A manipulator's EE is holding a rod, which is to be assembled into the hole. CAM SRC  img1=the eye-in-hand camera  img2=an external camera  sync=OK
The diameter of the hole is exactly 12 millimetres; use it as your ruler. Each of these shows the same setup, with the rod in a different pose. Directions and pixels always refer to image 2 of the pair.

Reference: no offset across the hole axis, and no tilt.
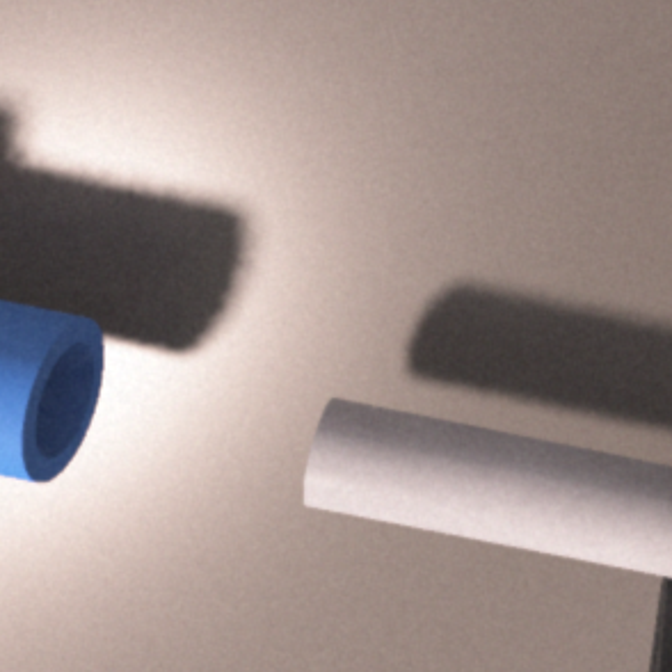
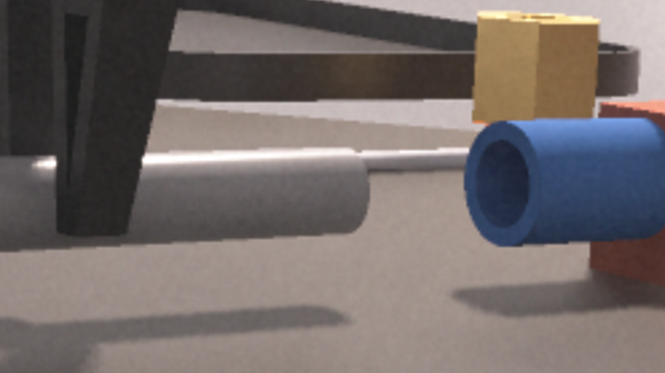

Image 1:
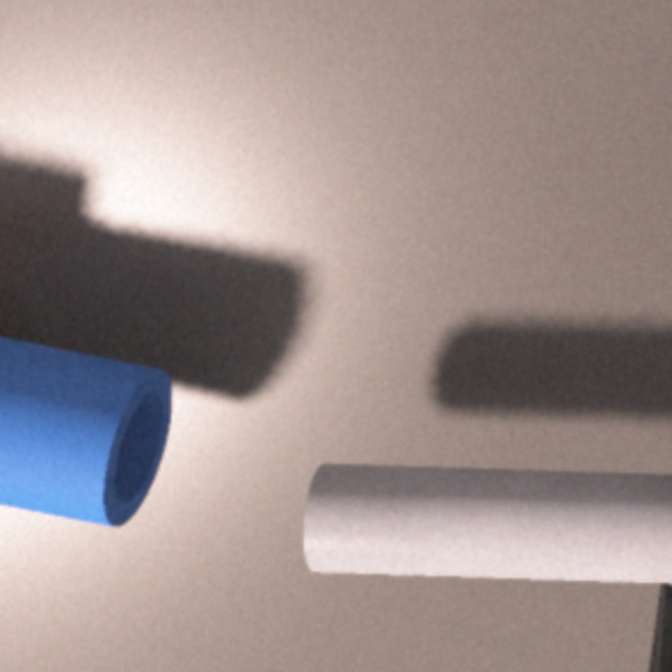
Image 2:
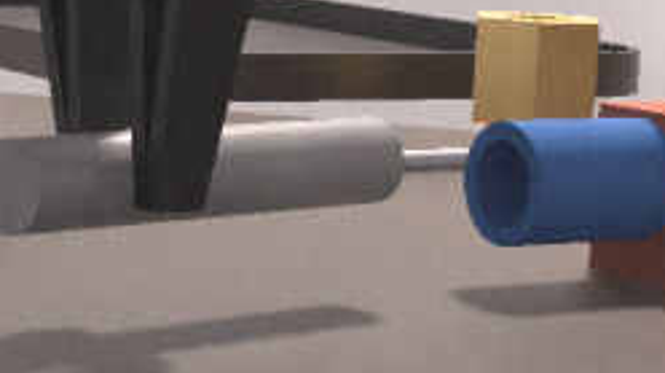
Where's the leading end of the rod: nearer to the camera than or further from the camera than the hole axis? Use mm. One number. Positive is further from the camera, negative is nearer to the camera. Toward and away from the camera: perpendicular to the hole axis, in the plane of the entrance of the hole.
1.0
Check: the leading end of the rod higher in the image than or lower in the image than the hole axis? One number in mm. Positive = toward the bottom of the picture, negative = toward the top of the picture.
-3.9
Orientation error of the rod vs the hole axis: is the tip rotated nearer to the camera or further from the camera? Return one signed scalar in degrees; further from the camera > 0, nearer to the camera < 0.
11
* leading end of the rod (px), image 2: (372, 159)
